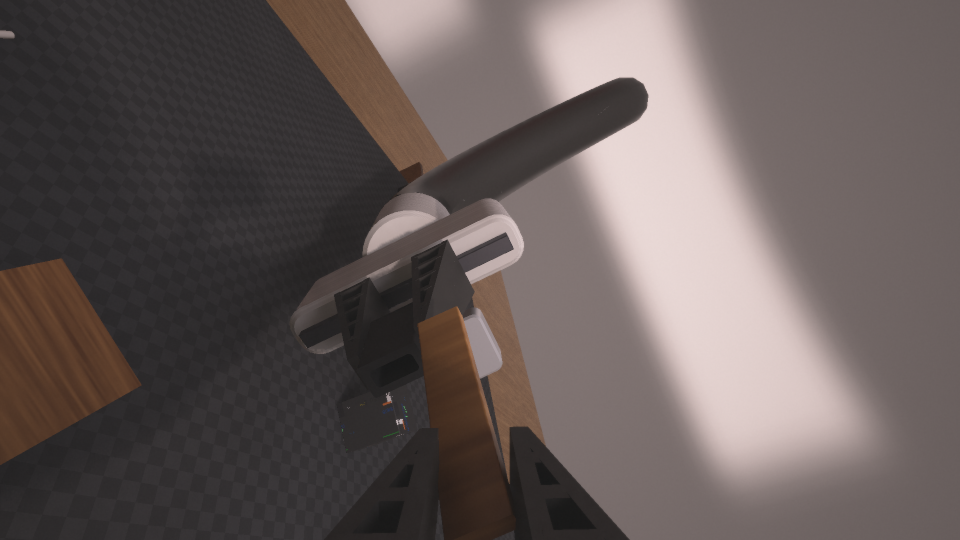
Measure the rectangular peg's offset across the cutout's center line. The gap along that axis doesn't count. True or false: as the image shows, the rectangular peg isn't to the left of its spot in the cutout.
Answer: True

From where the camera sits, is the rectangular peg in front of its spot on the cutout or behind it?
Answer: in front

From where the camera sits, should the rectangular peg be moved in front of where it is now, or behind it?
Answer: behind

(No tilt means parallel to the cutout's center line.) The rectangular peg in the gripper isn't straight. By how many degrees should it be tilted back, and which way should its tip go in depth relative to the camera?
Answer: 9.4°, tip away from the camera

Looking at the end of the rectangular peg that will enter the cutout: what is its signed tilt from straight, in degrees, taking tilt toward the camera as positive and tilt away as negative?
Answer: 9.4°

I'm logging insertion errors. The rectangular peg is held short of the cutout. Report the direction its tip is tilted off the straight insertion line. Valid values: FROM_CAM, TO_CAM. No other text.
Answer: TO_CAM

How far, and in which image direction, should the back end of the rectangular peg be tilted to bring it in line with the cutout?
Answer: 6.6° to the left

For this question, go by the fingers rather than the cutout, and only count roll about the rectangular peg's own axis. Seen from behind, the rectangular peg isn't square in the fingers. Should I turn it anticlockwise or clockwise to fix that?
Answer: clockwise

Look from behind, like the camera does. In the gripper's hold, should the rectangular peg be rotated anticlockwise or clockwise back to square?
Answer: It should be rotated clockwise by 21.7 degrees.

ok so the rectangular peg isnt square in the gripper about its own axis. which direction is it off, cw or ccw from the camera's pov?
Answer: ccw
